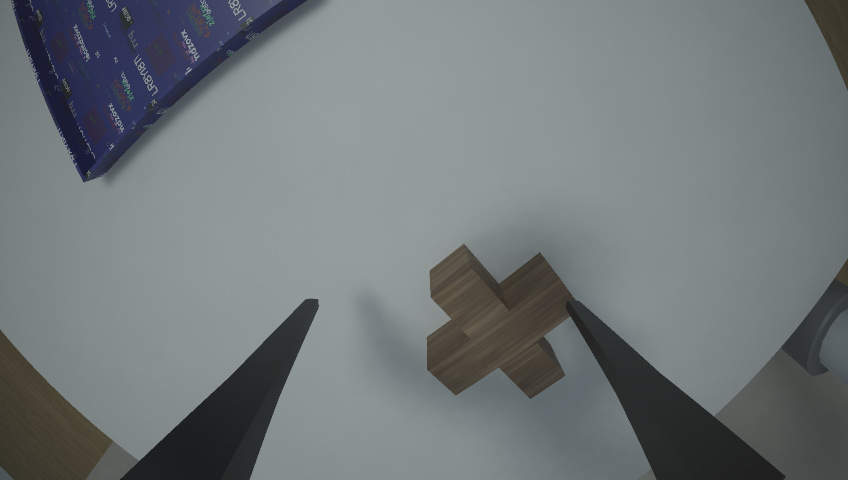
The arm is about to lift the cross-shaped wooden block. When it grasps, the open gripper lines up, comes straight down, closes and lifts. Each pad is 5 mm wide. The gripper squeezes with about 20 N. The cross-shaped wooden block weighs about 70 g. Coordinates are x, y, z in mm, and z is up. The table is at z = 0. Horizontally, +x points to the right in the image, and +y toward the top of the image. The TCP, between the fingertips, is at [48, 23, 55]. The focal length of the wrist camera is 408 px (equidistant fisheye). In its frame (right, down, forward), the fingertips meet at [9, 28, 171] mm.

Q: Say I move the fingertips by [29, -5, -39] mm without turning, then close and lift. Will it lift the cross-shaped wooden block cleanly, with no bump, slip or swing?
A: No
